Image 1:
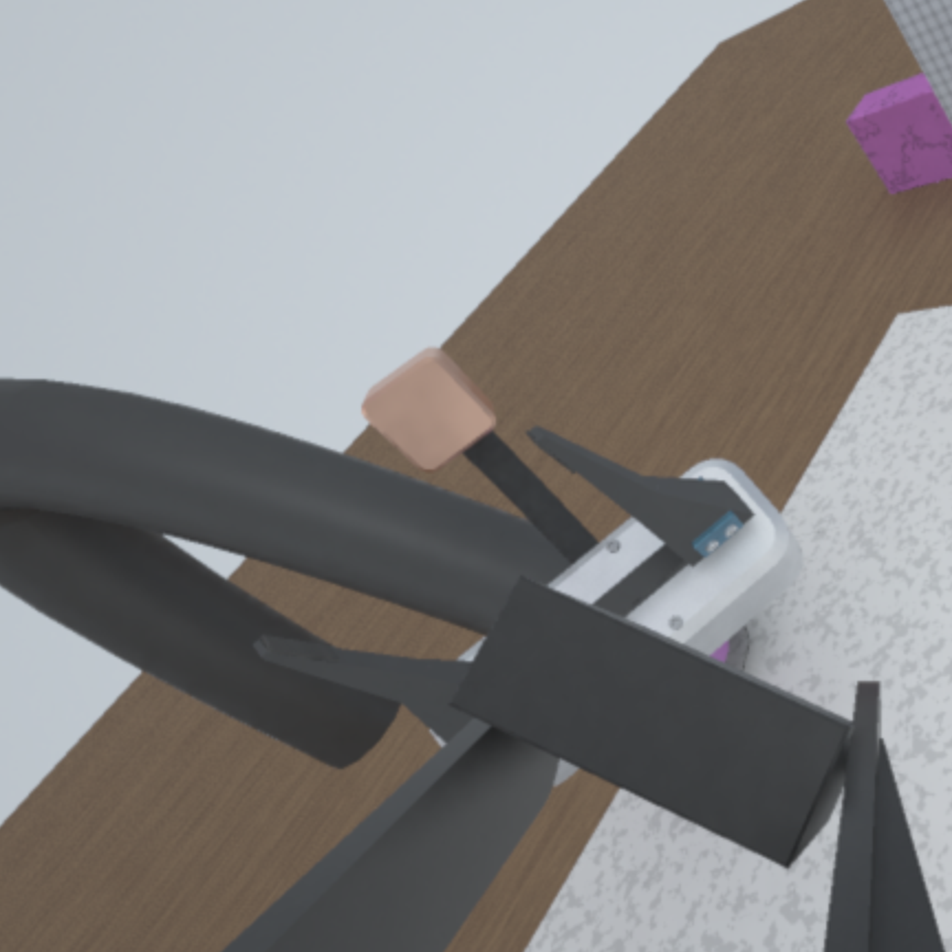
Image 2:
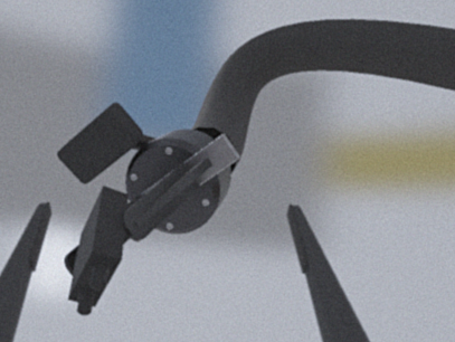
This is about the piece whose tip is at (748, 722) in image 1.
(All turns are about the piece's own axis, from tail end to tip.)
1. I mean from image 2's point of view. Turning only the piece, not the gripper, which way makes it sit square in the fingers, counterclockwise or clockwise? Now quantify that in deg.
24° clockwise
